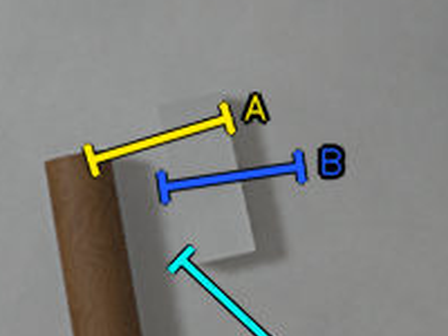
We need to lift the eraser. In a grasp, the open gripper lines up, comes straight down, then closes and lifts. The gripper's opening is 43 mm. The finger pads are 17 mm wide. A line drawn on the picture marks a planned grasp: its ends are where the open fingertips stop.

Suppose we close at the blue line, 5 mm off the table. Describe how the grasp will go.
It's held firmly, and lifts cleanly.
